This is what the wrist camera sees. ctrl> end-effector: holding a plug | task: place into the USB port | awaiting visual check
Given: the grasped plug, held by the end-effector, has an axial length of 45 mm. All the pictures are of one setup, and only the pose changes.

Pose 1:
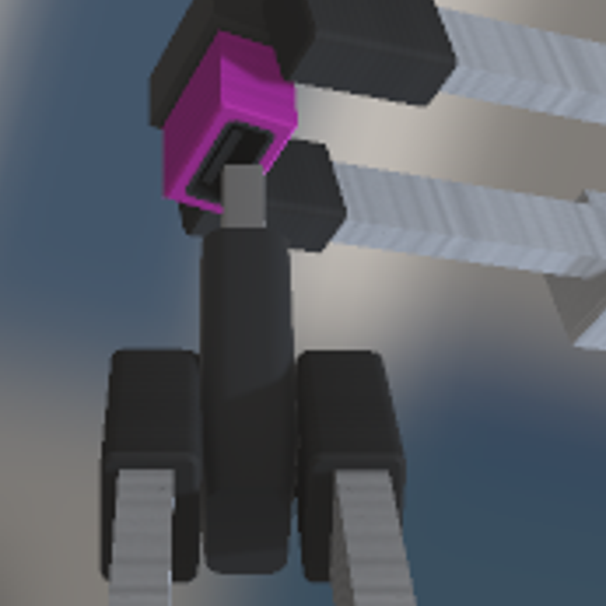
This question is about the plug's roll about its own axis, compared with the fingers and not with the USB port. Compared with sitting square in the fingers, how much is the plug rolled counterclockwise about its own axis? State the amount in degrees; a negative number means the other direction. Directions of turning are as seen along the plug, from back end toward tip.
0
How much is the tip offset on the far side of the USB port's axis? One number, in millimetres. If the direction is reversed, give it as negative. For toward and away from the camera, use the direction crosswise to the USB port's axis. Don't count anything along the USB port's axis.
-3.2
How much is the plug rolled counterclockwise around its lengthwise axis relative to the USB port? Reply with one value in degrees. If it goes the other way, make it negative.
23
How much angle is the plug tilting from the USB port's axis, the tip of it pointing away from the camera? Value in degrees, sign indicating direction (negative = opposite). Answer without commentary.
1
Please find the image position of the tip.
(241, 201)
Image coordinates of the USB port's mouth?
(229, 164)
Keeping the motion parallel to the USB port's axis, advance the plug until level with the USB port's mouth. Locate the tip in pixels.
(239, 144)
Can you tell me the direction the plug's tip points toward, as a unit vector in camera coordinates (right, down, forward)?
[-0.03, -0.69, 0.73]

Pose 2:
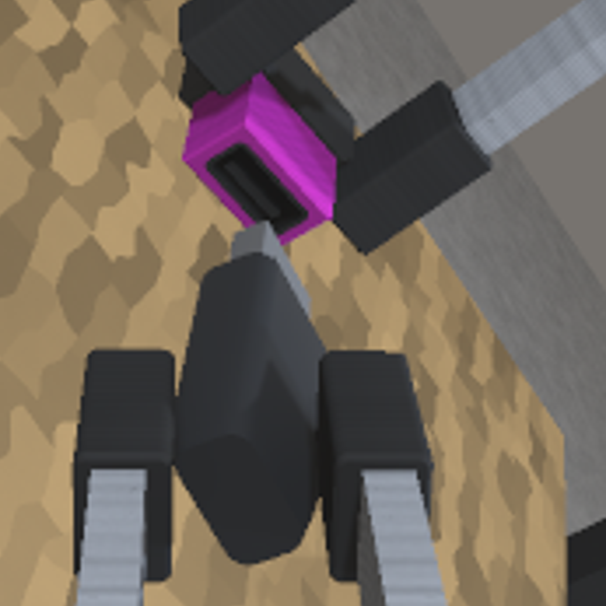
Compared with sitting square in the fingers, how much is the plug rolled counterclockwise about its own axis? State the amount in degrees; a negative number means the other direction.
28
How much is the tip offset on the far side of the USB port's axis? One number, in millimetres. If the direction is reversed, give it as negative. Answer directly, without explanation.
3.3
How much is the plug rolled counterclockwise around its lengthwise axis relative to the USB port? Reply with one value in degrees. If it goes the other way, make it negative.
-11
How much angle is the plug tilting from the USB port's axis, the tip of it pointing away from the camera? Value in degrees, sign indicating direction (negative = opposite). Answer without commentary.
9
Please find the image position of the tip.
(272, 266)
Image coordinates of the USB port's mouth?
(257, 190)
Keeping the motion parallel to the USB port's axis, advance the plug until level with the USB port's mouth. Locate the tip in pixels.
(278, 215)
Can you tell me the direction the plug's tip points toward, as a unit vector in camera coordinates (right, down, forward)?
[0.06, -0.43, 0.90]

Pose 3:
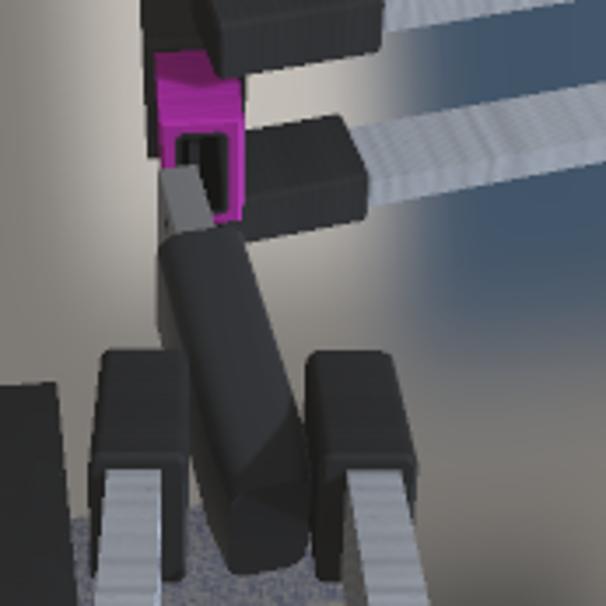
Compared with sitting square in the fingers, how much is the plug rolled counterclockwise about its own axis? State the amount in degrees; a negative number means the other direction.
0
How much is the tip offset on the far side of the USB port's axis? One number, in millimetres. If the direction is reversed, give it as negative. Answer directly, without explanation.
-5.9
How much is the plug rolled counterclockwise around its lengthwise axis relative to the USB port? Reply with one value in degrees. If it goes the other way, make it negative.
-2
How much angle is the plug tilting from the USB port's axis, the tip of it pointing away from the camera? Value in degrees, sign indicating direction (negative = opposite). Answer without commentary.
-1
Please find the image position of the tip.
(176, 203)
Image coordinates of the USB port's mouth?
(202, 175)
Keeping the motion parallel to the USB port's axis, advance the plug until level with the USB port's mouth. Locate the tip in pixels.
(171, 141)
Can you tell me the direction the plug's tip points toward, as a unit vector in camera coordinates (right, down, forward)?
[-0.25, -0.68, 0.69]

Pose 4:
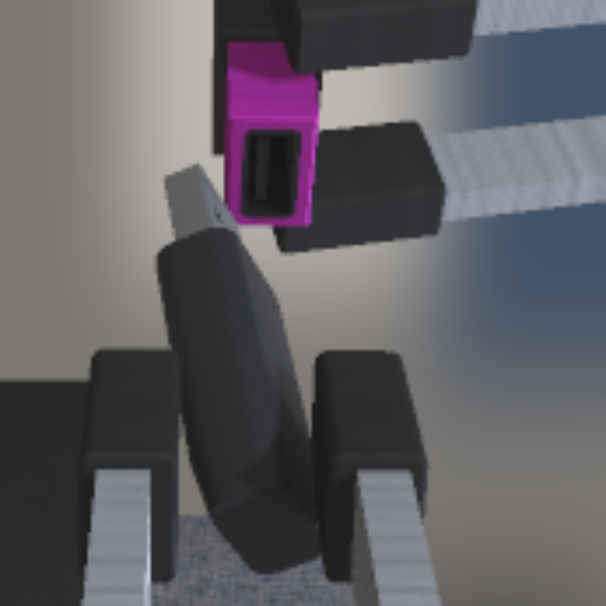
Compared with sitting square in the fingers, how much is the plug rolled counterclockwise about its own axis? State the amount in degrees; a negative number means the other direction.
24
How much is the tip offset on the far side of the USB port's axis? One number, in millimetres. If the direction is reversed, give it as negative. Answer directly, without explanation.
3.2
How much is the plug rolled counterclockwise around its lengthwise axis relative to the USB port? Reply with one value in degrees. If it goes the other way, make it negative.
24
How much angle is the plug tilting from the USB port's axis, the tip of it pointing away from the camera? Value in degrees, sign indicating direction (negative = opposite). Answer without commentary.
-1
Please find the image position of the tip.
(201, 201)
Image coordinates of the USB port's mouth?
(270, 174)
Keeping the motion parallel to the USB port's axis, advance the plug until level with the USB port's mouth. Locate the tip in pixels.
(201, 196)
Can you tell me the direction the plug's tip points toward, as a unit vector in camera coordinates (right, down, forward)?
[-0.18, -0.69, 0.70]

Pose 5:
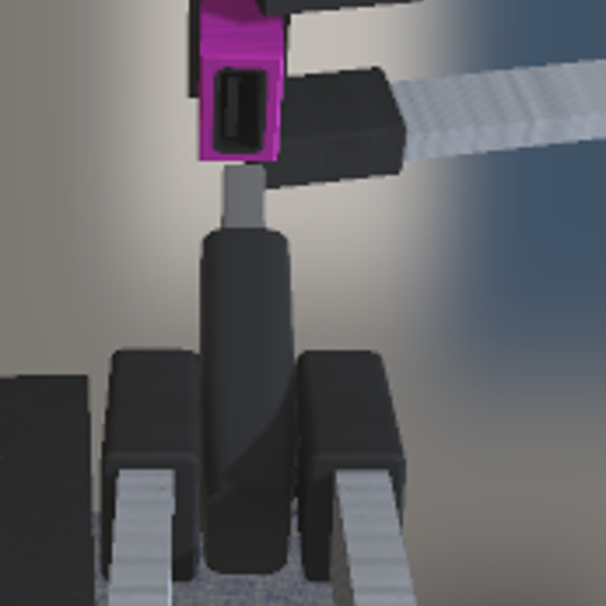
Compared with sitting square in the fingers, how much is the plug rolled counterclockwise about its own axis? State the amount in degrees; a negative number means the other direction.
0
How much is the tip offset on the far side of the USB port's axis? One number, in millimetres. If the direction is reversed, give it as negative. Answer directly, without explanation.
0.0
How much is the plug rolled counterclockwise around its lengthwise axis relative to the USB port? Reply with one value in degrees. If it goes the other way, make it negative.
0
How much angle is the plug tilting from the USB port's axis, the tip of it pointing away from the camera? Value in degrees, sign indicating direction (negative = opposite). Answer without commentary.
0
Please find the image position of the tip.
(241, 201)
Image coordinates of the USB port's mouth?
(239, 111)
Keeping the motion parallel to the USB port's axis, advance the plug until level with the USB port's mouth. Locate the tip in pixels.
(239, 111)
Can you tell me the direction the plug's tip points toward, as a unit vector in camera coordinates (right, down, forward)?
[-0.03, -0.69, 0.73]

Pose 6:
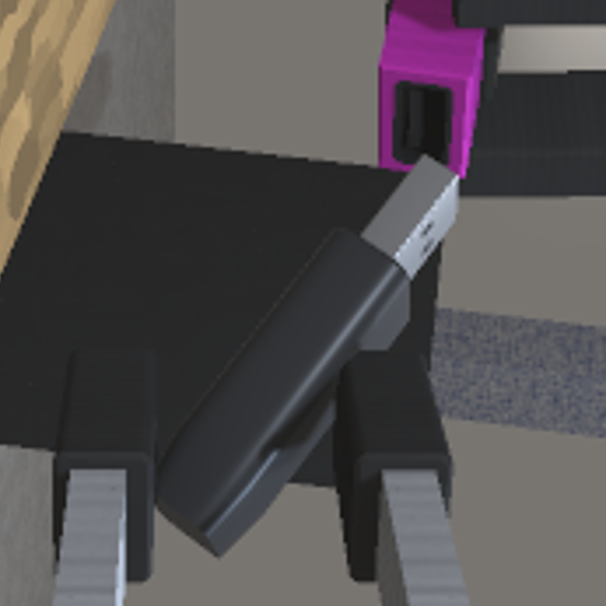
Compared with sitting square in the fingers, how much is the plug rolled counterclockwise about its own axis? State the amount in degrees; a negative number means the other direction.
10
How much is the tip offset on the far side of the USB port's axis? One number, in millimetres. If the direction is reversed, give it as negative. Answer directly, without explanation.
1.0
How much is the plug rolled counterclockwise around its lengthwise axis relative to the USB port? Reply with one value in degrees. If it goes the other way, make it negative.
-5
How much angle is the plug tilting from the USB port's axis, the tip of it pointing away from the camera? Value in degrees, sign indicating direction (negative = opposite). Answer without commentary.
-17
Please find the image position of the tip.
(440, 186)
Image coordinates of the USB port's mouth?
(422, 125)
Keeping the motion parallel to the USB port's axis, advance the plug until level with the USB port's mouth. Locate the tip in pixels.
(450, 137)
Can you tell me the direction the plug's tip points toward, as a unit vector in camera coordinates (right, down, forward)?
[0.60, -0.74, 0.29]

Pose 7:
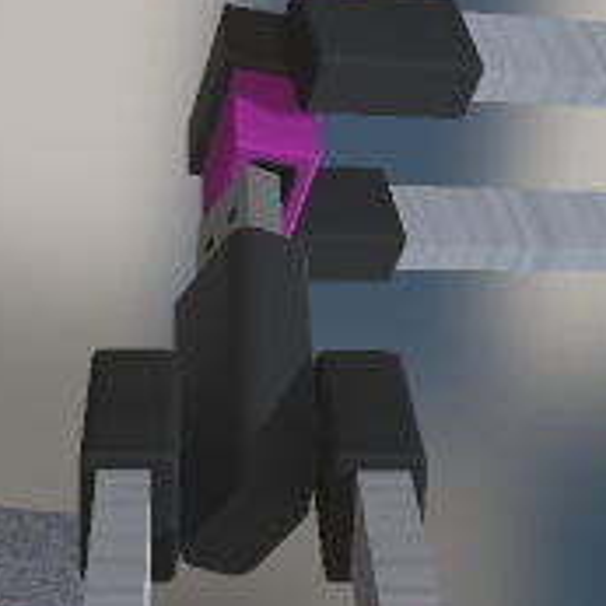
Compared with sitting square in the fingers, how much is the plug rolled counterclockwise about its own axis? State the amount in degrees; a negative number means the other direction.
-27
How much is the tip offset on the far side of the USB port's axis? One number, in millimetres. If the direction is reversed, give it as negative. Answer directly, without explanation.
-2.1
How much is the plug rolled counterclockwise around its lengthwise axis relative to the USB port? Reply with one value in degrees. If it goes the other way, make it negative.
-15
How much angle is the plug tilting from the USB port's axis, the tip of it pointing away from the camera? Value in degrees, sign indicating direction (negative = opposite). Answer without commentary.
0
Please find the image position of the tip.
(237, 201)
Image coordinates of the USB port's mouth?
(259, 204)
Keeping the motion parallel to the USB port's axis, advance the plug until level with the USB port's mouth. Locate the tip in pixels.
(237, 192)
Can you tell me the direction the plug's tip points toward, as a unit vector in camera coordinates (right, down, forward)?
[-0.03, -0.69, 0.73]

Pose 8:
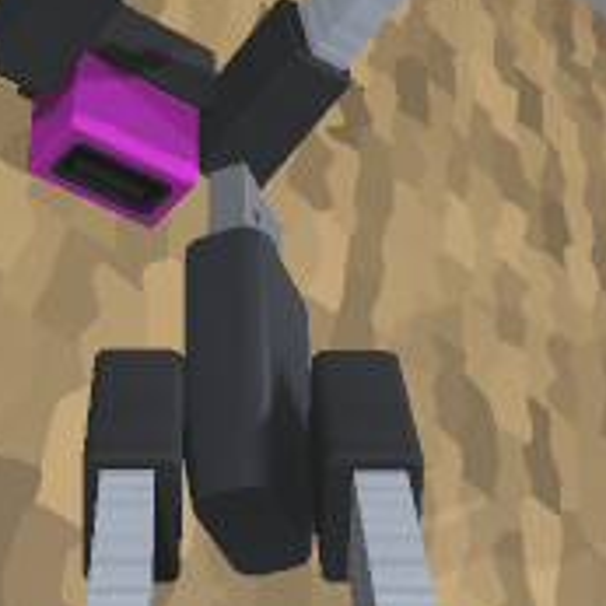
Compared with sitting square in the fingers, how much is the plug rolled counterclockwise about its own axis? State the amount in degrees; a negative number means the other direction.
23
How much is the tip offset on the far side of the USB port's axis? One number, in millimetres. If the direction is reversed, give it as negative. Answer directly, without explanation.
-1.2
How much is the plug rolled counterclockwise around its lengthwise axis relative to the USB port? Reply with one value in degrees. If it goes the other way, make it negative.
-32
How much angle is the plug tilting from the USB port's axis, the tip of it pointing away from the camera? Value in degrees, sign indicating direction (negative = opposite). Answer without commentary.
2
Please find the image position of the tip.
(245, 201)
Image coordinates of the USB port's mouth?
(112, 179)
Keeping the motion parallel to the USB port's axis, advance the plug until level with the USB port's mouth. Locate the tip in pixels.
(244, 173)
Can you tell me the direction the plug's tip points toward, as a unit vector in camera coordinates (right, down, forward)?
[-0.03, -0.69, 0.73]
